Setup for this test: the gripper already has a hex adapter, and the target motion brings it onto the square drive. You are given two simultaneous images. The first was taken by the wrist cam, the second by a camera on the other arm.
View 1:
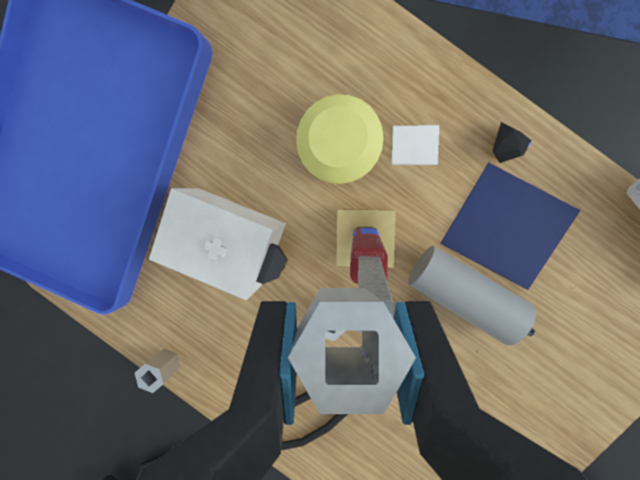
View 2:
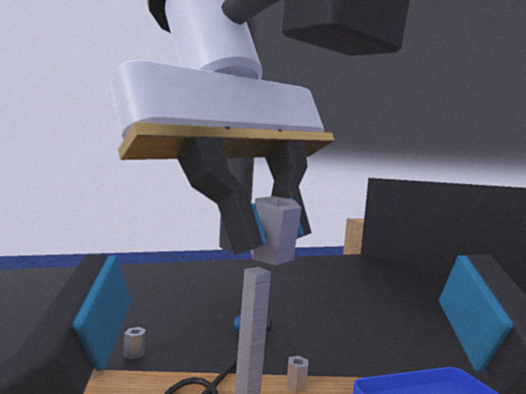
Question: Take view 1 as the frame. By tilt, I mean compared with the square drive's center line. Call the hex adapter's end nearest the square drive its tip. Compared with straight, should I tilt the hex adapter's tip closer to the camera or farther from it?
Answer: Closer to the camera.
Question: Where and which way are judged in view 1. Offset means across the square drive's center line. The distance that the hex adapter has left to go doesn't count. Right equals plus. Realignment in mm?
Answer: 8.5 mm
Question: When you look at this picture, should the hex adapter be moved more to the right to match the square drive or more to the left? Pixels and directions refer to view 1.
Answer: right
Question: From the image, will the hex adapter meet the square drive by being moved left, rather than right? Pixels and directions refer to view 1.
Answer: No
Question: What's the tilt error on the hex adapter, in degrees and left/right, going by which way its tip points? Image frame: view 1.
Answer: 6° left
